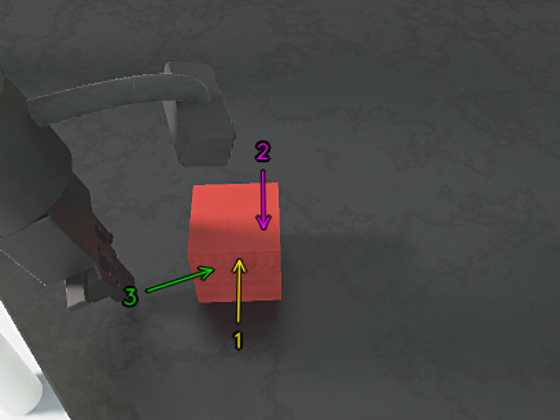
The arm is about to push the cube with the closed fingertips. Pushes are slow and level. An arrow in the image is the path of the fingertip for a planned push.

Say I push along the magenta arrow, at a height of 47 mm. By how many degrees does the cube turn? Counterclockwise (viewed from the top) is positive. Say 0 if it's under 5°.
-30
